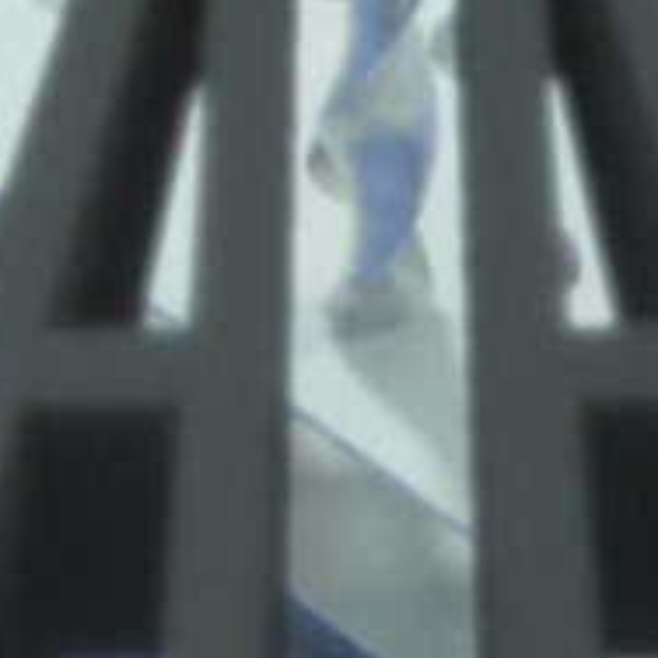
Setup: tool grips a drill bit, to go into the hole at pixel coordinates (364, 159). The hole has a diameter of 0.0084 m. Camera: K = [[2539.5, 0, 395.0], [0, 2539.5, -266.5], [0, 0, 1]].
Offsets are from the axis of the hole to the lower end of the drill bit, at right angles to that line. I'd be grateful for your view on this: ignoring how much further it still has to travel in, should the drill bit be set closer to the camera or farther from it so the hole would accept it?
farther
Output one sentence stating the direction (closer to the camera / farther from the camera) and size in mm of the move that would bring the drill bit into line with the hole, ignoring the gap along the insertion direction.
Move it 13 mm farther from the camera.
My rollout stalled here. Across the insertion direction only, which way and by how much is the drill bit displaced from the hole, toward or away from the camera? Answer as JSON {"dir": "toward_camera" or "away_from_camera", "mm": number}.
{"dir": "toward_camera", "mm": 13}
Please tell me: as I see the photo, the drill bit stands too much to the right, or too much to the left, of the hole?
Too much to the right
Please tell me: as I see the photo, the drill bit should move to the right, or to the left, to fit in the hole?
To the left
